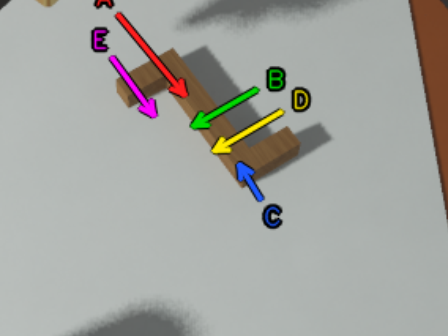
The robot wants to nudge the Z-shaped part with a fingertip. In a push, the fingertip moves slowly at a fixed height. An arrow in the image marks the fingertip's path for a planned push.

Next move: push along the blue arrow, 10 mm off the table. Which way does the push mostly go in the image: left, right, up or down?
up

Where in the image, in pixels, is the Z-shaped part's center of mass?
[206, 117]

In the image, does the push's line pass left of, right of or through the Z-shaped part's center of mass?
Through it

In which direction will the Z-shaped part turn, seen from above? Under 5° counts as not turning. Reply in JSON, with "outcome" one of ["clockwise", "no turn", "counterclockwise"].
{"outcome": "no turn"}
